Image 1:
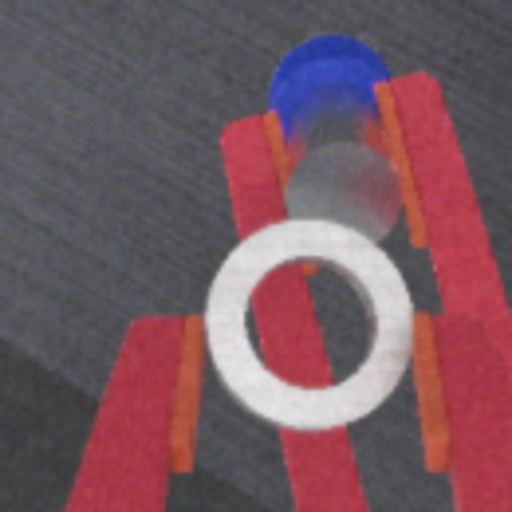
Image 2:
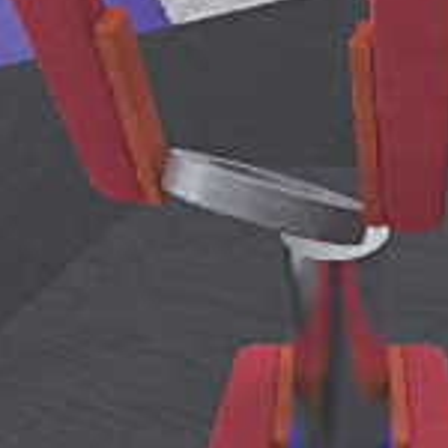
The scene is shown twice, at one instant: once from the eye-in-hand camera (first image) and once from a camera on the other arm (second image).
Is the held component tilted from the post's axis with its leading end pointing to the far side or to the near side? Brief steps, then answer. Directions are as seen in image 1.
Leading end at [304, 328]
10 mm back along its center line: [323, 312]
If it were straight, that would be at [304, 362]
The difference has a component of 43.1 px to the near side
At about 8.74 px/mm, that's 43.1 / 8.74 = 4.9 mm
Its rear end leans asin(4.9 / 10) = 29° that way, so its leading end points to the far side
Answer: far side
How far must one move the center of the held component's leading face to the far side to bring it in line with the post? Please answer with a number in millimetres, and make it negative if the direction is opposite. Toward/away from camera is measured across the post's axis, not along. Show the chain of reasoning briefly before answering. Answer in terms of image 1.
Image 1: leading end at [304, 328], post at [343, 198]
Image 2: leading end at [263, 215], post at [335, 229]
Let g be the gap along the axis, d the offset away from image 1's camera, and s the offset to the right in image 1
s ≈ -5.3 mm
In image 1 it looks 14.2 mm out along the axis: 0.27 g + 0.96 d + 0.06 s = 14.2
In image 2 it looks 1.9 mm out along the axis: 0.84 g - 0.53 d - 0.12 s = 1.9
Solving: g = 9.4 mm, d = 12.5 mm
Answer: -12.5
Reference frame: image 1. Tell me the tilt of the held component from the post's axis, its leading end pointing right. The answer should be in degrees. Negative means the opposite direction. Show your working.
Leading end at [304, 328]
10 mm back along its center line: [323, 312]
If it were straight, that would be at [304, 362]
The difference has a component of 21.1 px right
At about 9.39 px/mm, that's 21.1 / 9.39 = 2.2 mm
Its rear end leans asin(2.2 / 10) = 13° that way, so its leading end points left
Answer: -13
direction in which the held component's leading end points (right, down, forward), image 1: [-0.18, 0.23, 0.96]
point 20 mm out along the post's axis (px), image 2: [328, 82]
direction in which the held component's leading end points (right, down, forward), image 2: [-0.29, 0.94, 0.17]
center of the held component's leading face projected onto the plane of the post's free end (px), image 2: [269, 282]
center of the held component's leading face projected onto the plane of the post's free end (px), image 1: [304, 299]
